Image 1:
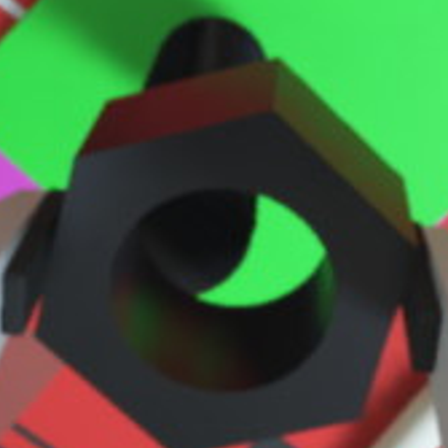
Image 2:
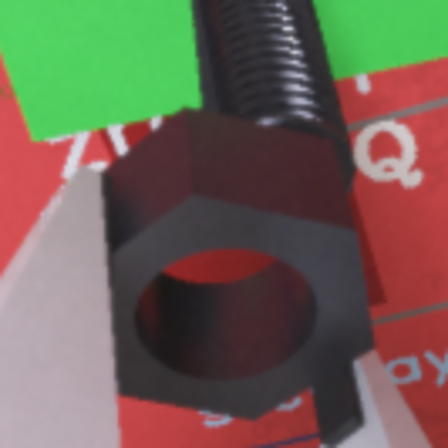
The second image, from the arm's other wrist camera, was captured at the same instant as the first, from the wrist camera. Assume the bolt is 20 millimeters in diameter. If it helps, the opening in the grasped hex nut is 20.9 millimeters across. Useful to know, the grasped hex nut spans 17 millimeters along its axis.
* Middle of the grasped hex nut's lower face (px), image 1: (234, 217)
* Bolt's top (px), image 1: (170, 226)
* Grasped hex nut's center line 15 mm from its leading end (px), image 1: (223, 283)
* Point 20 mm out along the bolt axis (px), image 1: (148, 311)
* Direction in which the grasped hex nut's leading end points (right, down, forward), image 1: [0.04, -0.30, 0.95]
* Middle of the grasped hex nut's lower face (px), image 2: (214, 222)
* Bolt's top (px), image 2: (282, 178)
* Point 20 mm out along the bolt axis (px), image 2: (301, 281)
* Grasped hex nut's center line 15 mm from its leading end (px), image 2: (224, 305)
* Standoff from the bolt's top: 9 mm
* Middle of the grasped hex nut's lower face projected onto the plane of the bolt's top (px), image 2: (210, 180)
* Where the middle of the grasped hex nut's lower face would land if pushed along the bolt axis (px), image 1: (239, 185)
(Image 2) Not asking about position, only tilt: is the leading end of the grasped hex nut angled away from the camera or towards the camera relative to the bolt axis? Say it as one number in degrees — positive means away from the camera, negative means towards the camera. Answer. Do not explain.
0
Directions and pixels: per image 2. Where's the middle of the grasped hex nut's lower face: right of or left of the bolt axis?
Left
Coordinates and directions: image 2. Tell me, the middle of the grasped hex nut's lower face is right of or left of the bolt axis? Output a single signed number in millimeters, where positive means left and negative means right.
9
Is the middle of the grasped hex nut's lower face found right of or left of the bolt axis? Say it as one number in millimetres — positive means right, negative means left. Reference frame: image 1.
7
